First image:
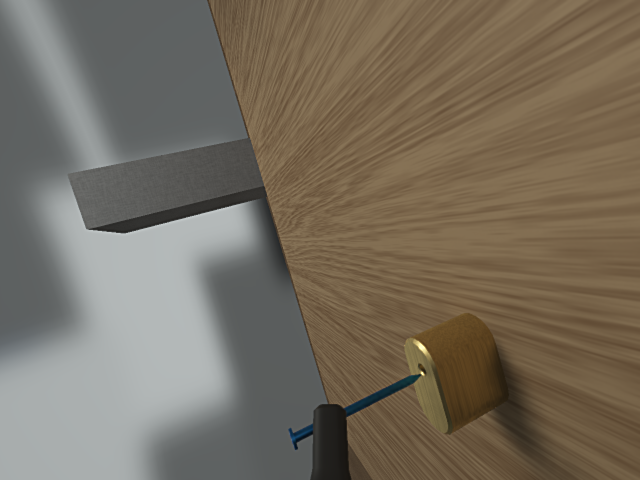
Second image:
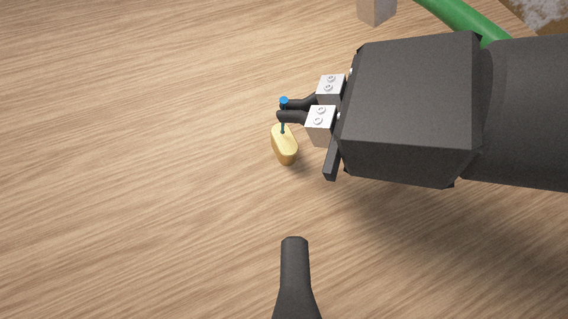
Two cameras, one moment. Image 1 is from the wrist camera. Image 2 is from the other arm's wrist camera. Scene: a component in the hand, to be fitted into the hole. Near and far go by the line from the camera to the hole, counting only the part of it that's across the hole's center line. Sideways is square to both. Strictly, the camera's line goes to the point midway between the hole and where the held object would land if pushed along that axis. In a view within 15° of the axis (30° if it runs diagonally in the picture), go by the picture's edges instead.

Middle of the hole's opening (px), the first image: (422, 369)
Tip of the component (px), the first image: (421, 374)
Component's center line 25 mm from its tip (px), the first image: (363, 403)
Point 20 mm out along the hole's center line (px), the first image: (375, 392)
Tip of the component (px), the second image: (282, 134)
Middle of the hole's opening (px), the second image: (282, 131)
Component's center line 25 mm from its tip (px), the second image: (282, 120)
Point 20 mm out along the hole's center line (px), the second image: (283, 120)
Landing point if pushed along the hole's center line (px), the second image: (282, 134)
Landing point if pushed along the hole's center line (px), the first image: (421, 374)

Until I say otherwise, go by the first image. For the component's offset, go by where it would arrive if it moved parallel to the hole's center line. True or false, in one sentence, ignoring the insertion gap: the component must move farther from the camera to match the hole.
False, it must not move farther from the camera.

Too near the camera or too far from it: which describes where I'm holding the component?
Too far from it.

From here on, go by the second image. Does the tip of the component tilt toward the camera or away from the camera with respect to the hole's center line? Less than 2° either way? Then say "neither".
neither
